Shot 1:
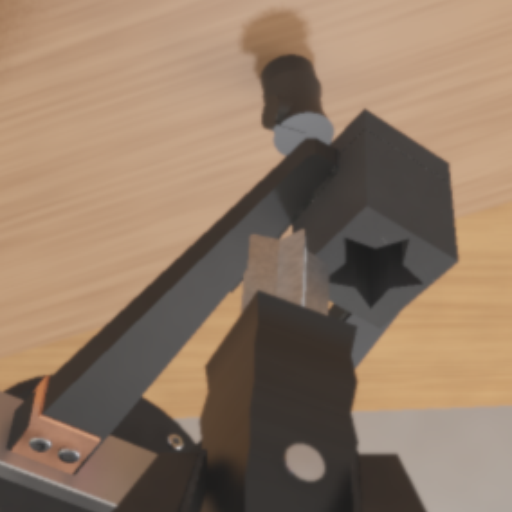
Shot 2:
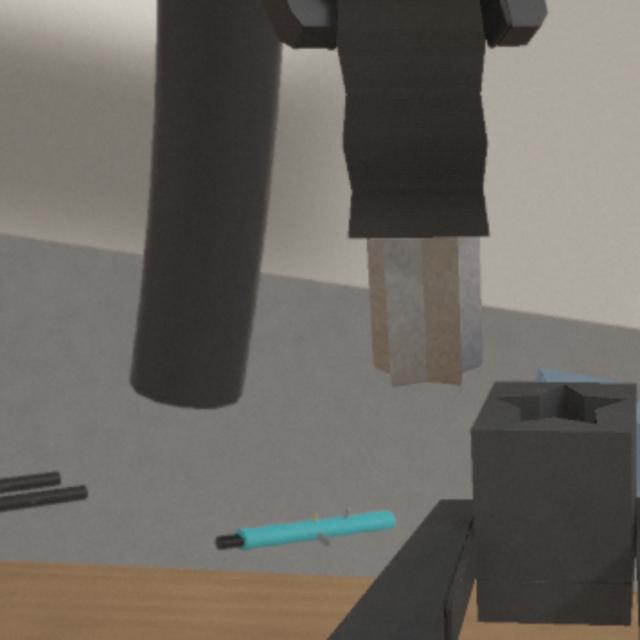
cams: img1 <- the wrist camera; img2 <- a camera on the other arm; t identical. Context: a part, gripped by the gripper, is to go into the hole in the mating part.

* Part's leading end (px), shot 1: (283, 257)
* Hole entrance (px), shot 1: (373, 270)
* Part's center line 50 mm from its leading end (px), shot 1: (273, 468)
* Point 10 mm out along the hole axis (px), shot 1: (374, 305)
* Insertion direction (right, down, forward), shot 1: [0.01, -0.74, 0.67]
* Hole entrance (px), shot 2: (558, 405)
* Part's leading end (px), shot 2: (428, 372)
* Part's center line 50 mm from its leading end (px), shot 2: (414, 32)
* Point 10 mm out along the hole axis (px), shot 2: (557, 343)
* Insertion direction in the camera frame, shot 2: [0.00, 0.96, 0.29]
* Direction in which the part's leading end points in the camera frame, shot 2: [-0.01, 0.95, 0.31]
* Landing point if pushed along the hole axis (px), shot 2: (429, 410)
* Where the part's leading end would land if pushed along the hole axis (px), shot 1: (284, 236)
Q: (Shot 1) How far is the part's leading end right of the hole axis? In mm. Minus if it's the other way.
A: -17.9
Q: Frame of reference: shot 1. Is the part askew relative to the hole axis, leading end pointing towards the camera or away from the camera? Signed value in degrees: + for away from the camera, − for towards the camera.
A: -1
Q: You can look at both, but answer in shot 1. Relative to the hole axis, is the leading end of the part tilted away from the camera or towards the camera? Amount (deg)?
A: Towards, 1 degree
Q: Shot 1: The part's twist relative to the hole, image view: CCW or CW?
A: CCW
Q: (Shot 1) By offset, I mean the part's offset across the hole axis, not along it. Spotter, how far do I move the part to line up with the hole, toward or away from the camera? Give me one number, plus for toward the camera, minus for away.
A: -9.2 mm
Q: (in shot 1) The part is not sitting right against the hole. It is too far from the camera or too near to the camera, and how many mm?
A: Too near to the camera, by 9.2 mm.
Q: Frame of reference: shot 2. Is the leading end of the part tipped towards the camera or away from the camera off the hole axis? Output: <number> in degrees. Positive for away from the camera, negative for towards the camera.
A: 1
